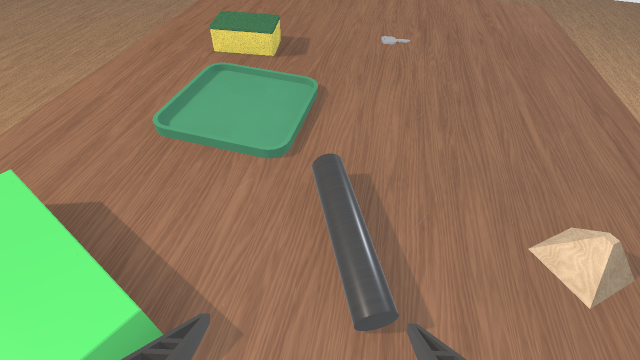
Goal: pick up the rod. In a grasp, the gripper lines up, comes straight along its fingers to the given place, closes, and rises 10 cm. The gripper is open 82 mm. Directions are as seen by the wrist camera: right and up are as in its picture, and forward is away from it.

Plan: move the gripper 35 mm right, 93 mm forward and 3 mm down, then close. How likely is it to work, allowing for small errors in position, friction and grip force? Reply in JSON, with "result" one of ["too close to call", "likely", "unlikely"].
{"result": "too close to call"}
